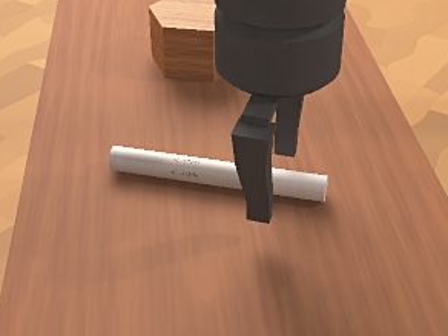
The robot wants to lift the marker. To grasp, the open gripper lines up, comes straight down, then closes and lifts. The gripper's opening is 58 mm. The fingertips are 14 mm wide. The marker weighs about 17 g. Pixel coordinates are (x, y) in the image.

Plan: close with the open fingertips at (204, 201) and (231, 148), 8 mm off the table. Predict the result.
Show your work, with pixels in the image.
Way in: clear.
The fingers overlap it by 8 mm from their tips.
Width at the pads: 16 mm
Once gripped, the pads press on it head-on.
Weight: about 17 g
Center of mass: (217, 173), 1 mm horizontally from the middle of where it's gripped
The pads can hold that.
Answer: It's held firmly, and lifts cleanly.
